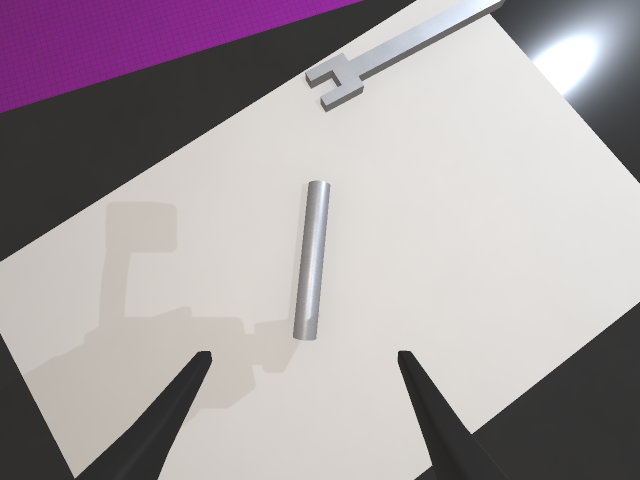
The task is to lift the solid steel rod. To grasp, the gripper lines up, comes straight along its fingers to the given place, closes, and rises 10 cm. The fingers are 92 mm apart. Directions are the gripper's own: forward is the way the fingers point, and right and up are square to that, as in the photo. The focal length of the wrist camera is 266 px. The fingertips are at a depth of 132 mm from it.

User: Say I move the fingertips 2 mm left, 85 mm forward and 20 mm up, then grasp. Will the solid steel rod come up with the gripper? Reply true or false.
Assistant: false

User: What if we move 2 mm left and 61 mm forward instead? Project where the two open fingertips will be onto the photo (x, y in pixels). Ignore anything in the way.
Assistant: [242, 295] and [371, 294]

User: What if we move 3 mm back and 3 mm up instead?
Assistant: [208, 355] and [399, 355]
